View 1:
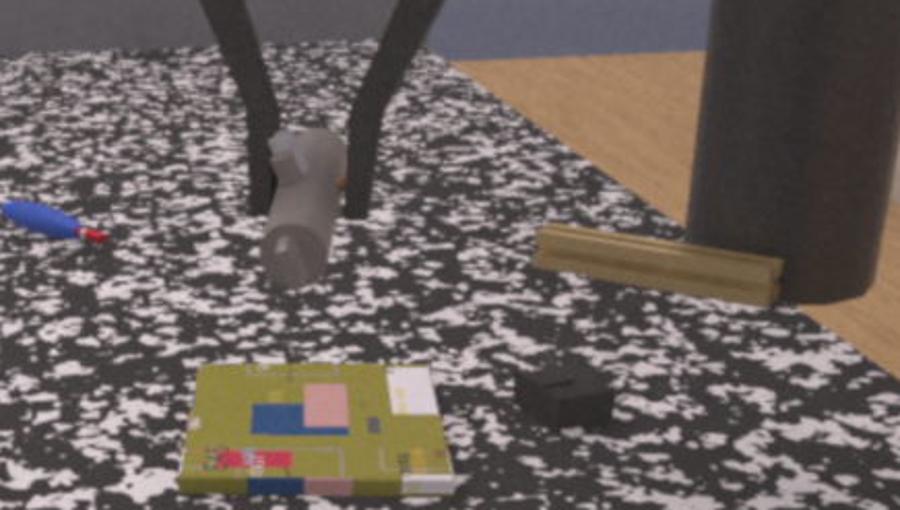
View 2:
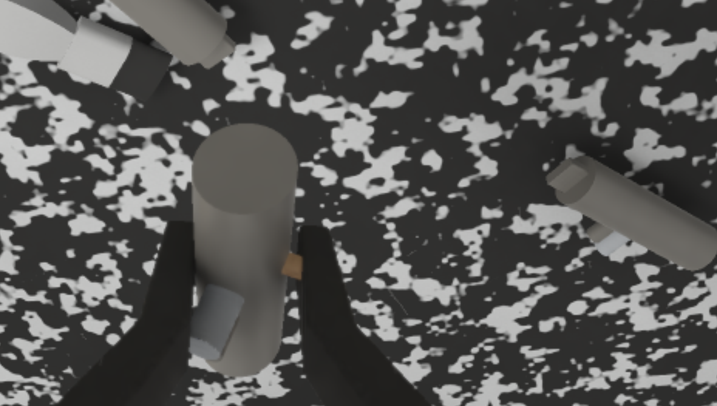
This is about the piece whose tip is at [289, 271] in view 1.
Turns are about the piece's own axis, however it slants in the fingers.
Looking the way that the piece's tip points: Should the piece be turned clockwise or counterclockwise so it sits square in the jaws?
Counterclockwise

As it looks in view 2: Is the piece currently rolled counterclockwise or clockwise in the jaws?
Clockwise

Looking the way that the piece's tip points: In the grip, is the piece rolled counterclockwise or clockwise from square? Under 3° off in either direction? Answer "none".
Clockwise

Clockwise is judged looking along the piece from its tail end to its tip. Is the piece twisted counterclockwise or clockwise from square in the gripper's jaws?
Clockwise
